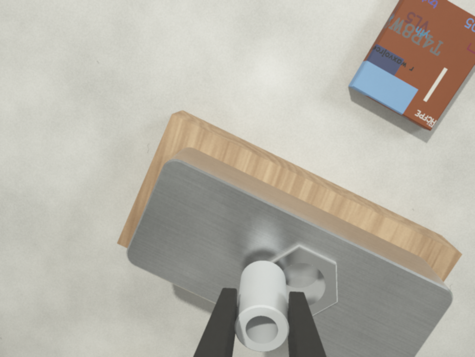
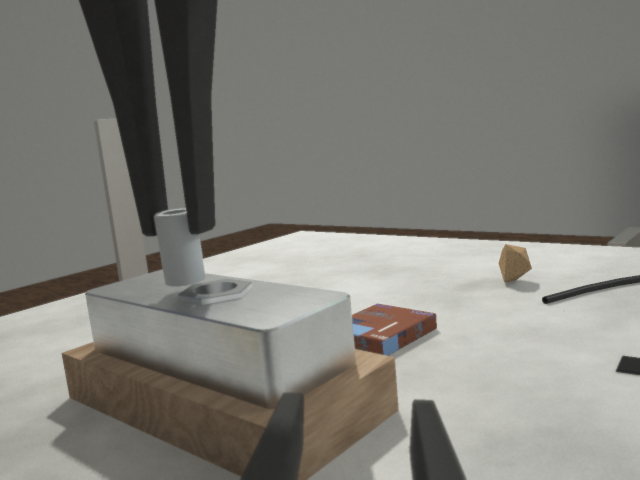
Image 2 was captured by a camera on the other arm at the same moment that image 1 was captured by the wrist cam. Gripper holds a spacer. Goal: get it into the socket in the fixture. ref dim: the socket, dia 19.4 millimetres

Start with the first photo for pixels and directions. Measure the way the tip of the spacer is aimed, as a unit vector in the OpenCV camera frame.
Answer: [0.08, -0.28, 0.96]
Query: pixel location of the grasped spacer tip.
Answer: (263, 281)
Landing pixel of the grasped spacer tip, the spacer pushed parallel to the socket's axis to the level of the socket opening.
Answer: (263, 277)
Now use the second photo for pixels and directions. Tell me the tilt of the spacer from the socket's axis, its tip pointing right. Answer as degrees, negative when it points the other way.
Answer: 1
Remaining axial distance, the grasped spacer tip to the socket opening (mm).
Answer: 3 mm
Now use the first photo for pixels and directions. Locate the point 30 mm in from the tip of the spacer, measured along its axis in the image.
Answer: (261, 327)
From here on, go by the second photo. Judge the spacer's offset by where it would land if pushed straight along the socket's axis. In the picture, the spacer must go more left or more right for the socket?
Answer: More right
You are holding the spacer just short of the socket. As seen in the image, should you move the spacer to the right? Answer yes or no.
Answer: Yes
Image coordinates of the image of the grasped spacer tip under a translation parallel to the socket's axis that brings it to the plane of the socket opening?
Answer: (186, 286)
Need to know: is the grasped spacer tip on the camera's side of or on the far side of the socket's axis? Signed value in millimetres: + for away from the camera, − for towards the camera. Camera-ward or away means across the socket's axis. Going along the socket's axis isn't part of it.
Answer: 10
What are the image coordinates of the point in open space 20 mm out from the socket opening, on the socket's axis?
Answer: (209, 243)
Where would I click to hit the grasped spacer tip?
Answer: (185, 280)
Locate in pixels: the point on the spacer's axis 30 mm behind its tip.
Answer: (174, 214)
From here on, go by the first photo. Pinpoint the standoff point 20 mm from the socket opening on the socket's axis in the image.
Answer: (305, 312)
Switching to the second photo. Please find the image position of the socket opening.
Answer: (215, 288)
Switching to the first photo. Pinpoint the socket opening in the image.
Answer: (301, 285)
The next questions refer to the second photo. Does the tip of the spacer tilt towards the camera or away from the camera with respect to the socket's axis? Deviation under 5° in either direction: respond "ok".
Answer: ok
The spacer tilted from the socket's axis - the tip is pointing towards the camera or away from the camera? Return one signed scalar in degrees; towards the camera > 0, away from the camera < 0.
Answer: -2
